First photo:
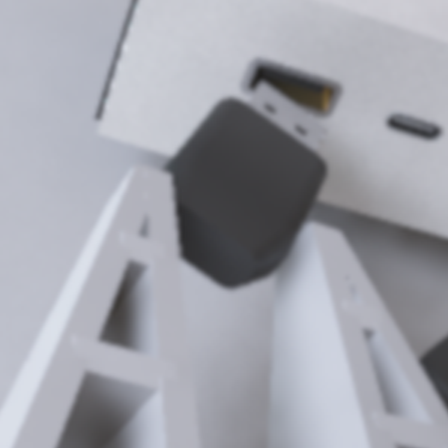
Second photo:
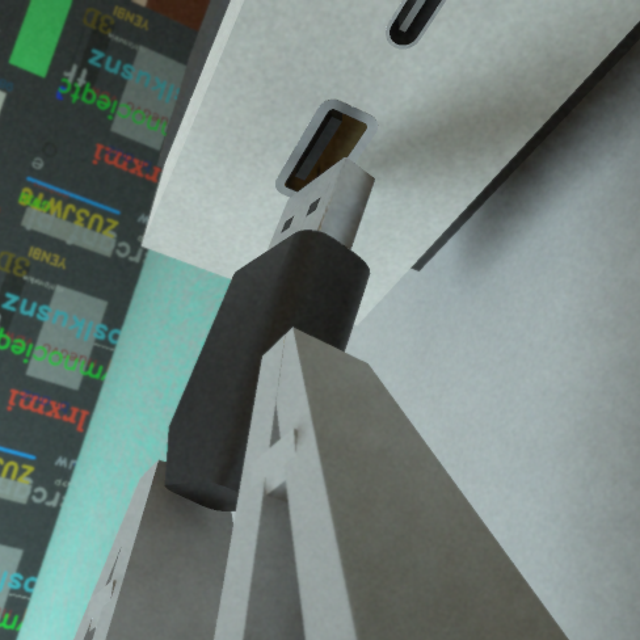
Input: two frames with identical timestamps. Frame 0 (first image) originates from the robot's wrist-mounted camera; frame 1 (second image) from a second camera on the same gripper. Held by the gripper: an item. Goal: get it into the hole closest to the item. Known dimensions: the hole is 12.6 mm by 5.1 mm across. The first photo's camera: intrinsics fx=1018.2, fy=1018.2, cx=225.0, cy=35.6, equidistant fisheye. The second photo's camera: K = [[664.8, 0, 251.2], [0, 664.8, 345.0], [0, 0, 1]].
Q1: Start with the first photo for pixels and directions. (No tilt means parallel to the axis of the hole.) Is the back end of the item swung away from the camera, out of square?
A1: No
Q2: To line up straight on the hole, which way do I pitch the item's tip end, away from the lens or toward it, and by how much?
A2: Toward the lens, 13°
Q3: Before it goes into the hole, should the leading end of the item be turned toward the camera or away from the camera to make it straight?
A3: toward
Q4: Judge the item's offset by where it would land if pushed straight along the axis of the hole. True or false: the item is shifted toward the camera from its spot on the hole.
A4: False
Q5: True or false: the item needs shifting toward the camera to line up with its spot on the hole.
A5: True
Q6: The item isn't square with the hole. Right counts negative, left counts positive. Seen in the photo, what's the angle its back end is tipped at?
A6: 13°
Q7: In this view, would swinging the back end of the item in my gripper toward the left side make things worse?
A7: Yes
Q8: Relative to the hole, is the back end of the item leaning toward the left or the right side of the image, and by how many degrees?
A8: Toward the left side, 13 degrees
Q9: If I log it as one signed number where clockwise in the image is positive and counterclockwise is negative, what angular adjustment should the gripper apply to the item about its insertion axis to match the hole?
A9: -11°
